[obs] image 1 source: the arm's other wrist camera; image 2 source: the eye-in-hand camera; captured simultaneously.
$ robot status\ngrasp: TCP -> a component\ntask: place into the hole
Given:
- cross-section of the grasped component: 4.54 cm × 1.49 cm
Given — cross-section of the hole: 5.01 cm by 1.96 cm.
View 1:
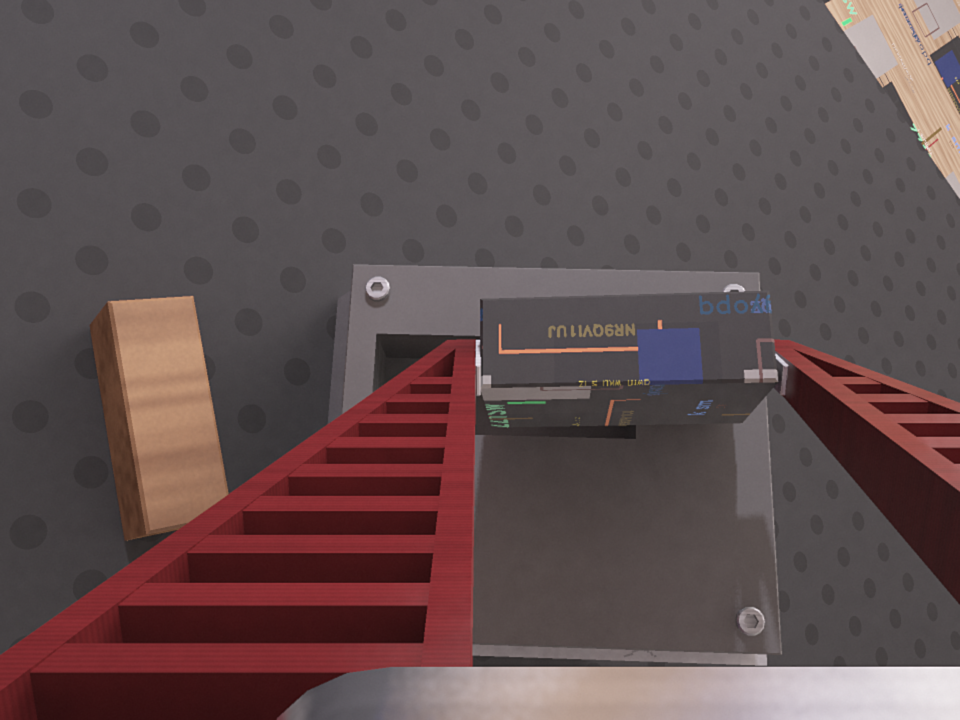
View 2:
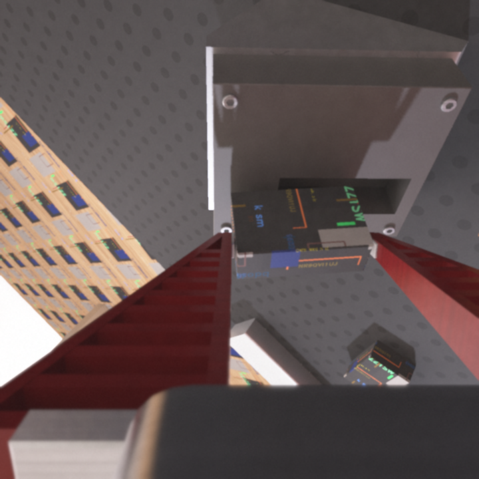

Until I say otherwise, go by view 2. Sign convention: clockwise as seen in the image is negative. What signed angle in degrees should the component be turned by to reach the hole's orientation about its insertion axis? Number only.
-2

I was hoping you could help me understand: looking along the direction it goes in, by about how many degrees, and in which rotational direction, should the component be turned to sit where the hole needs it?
2° clockwise

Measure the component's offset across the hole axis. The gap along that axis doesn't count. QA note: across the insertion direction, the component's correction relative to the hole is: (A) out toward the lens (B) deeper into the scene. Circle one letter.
B

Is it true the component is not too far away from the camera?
Yes

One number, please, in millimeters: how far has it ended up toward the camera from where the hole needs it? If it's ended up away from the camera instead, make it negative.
+7.3 mm

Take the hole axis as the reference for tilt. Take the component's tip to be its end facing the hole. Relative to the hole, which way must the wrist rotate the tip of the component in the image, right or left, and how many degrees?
Right, 3 degrees

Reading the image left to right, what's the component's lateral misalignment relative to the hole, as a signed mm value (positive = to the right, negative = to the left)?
-19.3 mm

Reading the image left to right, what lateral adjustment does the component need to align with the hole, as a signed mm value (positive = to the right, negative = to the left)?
+19.3 mm
